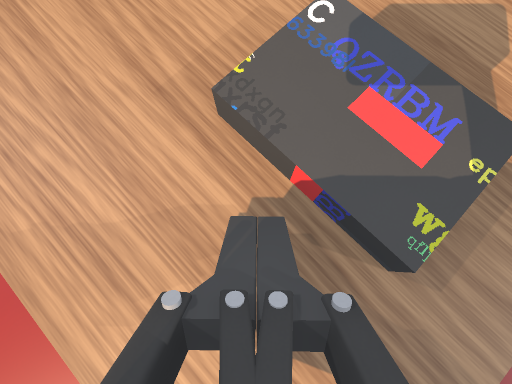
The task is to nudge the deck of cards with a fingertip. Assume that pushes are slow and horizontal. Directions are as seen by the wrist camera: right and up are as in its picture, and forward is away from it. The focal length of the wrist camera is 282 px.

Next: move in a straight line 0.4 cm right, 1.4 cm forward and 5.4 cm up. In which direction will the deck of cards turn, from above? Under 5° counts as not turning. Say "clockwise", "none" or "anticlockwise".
clockwise
